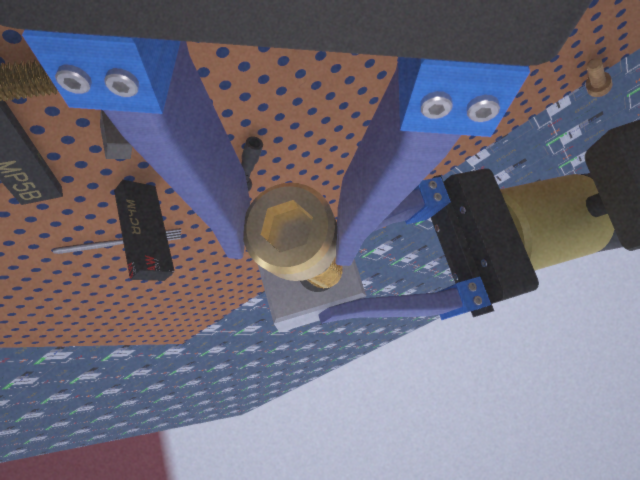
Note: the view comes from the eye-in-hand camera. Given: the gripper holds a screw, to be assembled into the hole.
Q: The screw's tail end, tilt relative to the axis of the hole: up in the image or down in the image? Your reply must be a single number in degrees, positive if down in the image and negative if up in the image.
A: 3
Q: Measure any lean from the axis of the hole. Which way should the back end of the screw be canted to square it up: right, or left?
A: It should be canted right.
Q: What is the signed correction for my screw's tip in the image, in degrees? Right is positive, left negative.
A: -10°
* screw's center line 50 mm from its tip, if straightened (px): x=330, y=246
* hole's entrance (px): x=317, y=272
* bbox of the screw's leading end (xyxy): [307, 253, 341, 287]
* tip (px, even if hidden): x=324, y=270
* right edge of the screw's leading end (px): x=341, y=269
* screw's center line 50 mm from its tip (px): x=309, y=252
